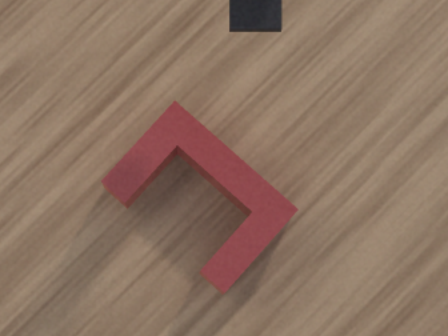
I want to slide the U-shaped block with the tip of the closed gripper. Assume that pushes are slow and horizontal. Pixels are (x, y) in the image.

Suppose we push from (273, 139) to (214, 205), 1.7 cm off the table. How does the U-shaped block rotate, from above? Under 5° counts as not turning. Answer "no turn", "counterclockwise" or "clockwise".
clockwise
